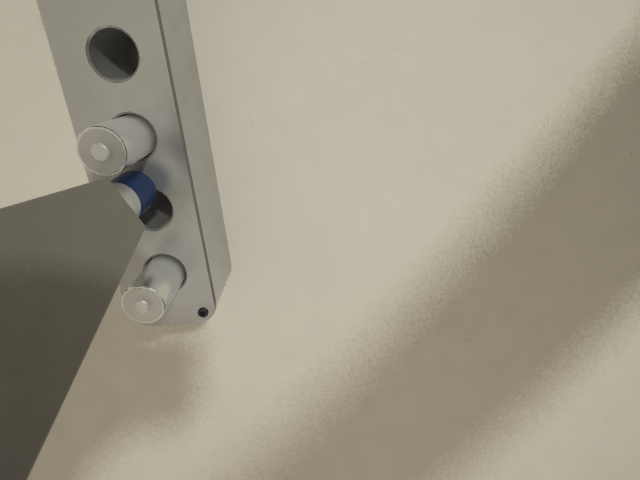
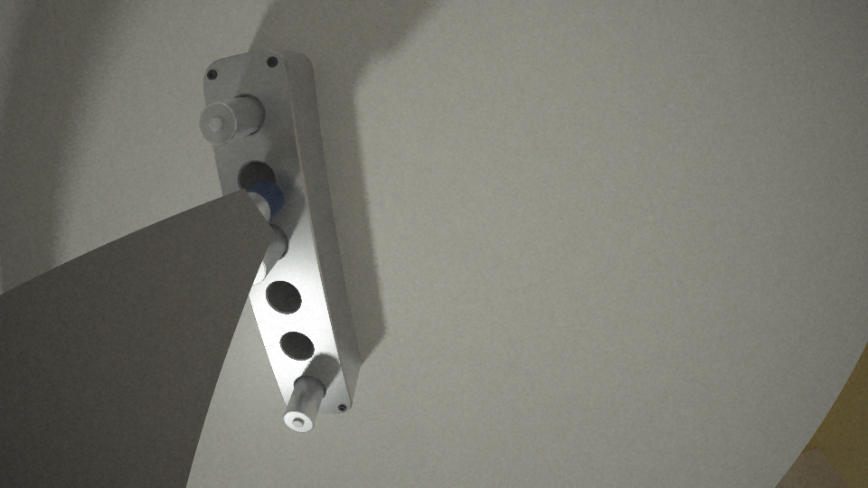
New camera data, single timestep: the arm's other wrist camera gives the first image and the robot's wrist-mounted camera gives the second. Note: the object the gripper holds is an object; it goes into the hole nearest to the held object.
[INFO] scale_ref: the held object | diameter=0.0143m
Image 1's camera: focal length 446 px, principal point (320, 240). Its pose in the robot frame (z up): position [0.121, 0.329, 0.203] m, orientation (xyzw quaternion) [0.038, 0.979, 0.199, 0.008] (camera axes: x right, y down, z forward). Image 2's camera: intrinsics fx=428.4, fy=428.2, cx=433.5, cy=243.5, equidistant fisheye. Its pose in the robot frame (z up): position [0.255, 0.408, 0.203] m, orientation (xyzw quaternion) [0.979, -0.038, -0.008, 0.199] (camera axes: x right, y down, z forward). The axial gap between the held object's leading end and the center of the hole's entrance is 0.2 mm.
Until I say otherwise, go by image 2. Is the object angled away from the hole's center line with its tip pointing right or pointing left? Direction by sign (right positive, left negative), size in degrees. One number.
0
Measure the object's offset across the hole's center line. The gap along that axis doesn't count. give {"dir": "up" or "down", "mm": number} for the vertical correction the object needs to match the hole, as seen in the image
{"dir": "up", "mm": 7}
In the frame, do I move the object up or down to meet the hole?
up
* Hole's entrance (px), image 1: (149, 209)
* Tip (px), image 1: (136, 190)
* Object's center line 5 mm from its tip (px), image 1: (130, 194)
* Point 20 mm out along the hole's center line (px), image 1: (127, 230)
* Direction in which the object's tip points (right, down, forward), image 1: [0.00, -0.39, 0.92]
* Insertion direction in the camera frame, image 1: [0.00, -0.39, 0.92]
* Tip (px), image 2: (267, 198)
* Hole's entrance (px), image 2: (256, 181)
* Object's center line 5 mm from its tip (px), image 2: (262, 202)
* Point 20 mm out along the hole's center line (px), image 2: (234, 196)
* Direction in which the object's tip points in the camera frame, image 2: [0.00, -0.39, 0.92]
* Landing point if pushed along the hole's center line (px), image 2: (267, 198)
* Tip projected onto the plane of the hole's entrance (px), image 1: (136, 190)
